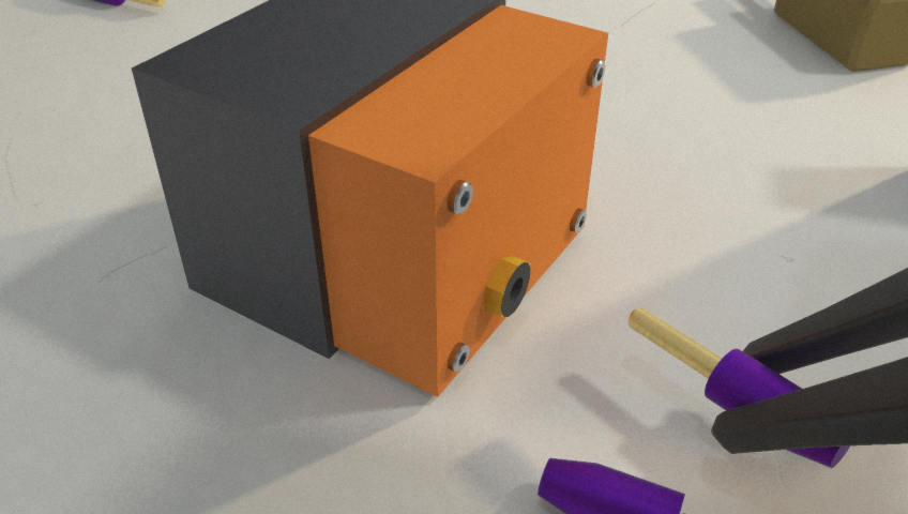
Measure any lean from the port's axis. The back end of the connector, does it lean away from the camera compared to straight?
No

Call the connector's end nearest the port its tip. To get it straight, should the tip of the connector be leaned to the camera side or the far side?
Lean it 13° to the camera side.

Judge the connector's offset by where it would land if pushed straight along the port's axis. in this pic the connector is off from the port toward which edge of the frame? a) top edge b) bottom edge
a

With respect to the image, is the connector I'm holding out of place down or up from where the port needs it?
up

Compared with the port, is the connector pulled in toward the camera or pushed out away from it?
Pushed out

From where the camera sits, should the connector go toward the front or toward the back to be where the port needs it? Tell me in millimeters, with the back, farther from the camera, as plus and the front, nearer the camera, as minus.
-2.3 mm

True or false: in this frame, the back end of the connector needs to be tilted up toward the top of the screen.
True

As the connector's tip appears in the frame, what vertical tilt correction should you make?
Tip tilted down
